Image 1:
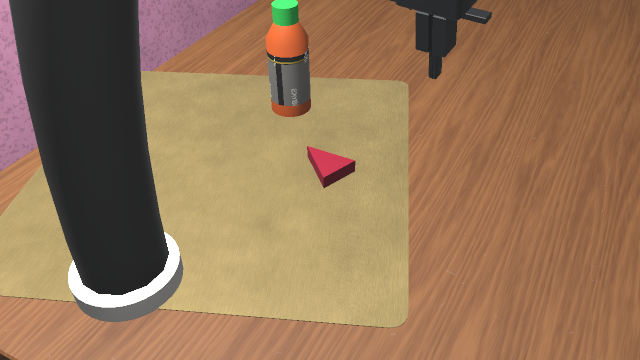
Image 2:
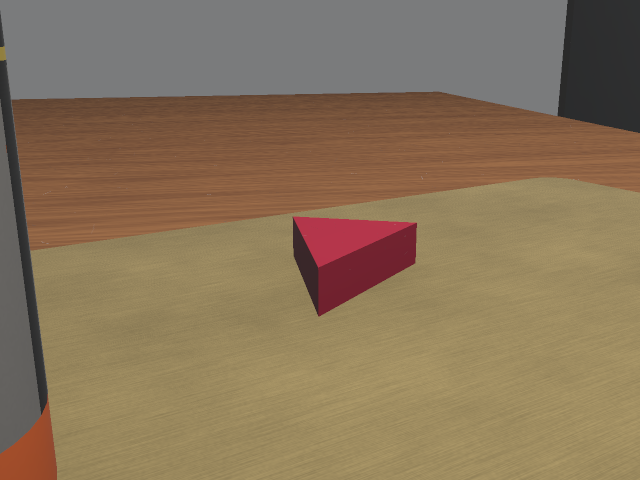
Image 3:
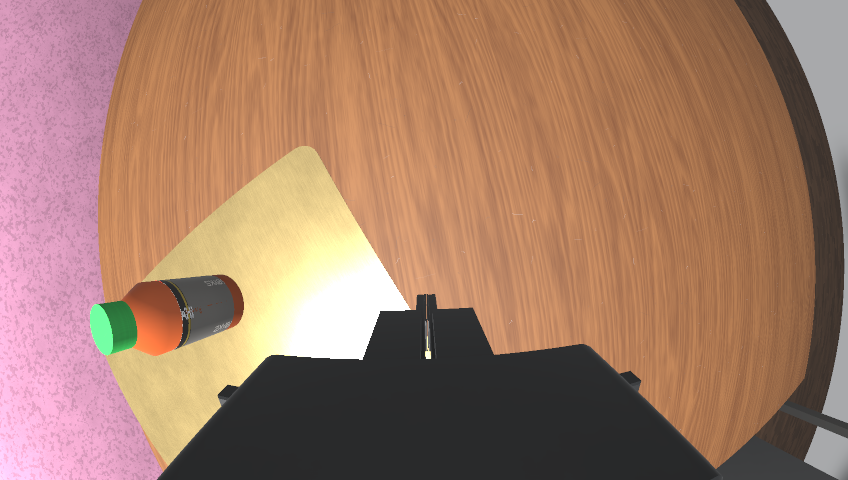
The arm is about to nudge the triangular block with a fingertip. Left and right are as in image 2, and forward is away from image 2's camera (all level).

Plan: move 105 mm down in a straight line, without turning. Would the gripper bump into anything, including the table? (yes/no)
yes
